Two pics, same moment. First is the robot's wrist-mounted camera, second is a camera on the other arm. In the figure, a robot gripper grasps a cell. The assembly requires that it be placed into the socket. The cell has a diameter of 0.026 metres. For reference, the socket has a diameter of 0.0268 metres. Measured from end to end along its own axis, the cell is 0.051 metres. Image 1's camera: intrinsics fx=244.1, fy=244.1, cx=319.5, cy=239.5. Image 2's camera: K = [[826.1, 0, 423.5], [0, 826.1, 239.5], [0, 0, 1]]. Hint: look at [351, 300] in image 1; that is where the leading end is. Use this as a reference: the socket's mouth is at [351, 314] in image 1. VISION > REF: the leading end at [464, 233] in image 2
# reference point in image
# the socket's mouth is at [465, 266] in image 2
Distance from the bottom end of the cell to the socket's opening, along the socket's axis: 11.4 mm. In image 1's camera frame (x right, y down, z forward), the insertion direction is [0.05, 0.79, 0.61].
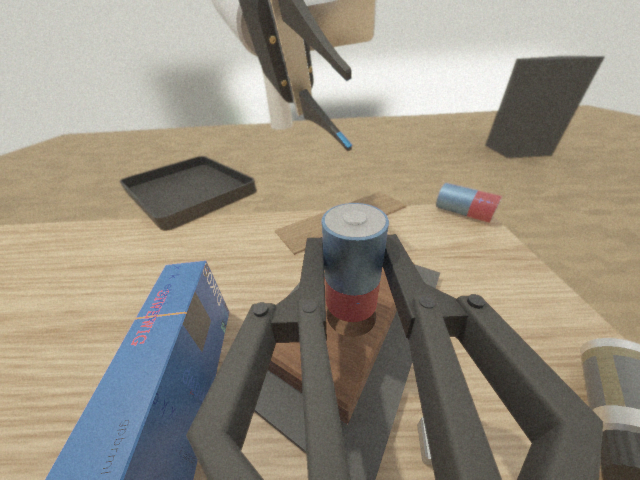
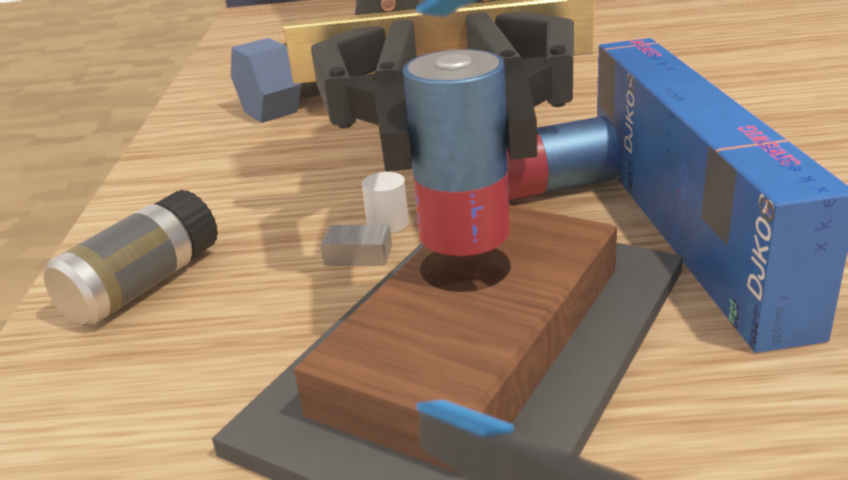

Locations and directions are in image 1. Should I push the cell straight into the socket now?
Yes. It's lined up and straight, so guide it straight in.
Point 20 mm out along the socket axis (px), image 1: [352, 289]
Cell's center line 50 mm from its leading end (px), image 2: [453, 64]
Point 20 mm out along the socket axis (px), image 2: [461, 206]
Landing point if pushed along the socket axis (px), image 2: [466, 266]
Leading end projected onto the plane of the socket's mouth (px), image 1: [350, 313]
